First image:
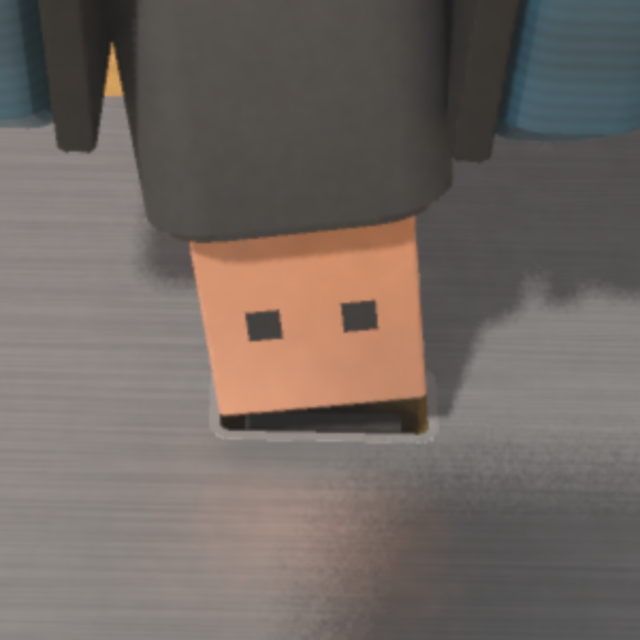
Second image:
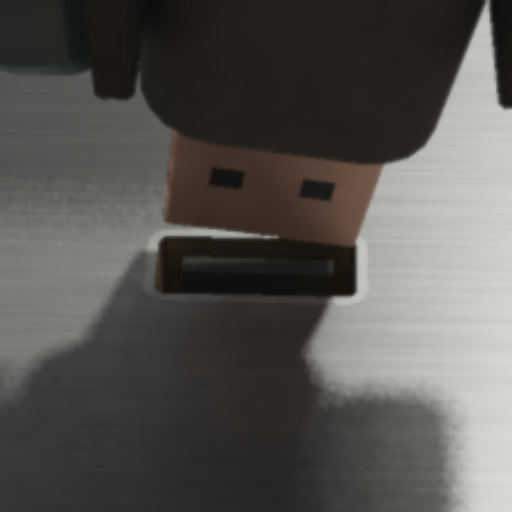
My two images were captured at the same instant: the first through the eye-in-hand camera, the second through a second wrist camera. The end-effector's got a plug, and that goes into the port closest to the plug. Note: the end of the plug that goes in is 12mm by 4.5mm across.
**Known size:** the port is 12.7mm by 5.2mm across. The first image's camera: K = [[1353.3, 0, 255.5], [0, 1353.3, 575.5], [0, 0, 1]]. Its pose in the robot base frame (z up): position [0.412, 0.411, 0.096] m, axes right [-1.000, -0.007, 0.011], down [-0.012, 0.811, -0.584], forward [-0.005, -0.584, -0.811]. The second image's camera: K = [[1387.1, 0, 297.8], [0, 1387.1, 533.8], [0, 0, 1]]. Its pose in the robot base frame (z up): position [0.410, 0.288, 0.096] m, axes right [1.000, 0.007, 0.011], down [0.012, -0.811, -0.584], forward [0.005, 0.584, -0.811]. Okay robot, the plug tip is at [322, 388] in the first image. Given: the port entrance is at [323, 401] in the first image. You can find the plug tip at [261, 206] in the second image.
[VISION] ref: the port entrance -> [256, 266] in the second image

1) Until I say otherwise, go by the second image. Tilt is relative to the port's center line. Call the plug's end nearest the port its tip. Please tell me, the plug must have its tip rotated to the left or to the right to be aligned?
To the right.
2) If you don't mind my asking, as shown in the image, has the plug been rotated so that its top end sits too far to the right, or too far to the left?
Its top end sits 8° too far to the right.
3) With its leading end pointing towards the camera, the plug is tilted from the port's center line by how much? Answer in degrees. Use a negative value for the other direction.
-16
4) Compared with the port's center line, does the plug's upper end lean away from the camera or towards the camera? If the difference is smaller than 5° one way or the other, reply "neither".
Towards
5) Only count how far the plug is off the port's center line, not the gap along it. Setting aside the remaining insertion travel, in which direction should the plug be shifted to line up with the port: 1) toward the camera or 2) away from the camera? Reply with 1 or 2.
1
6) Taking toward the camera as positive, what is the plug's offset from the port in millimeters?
-2 mm
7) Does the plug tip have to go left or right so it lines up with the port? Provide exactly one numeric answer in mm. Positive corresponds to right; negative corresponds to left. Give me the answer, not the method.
0
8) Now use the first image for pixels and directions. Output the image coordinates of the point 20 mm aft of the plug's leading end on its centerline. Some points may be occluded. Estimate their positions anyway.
[281, 43]
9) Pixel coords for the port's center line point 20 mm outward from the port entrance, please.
[344, 124]
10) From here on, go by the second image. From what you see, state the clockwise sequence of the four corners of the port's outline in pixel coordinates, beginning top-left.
[159, 235], [357, 240], [357, 298], [153, 293]
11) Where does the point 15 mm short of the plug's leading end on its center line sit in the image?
[298, 45]
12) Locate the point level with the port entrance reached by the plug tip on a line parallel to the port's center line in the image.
[262, 245]
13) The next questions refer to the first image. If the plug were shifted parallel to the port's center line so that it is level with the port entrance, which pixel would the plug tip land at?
[319, 425]
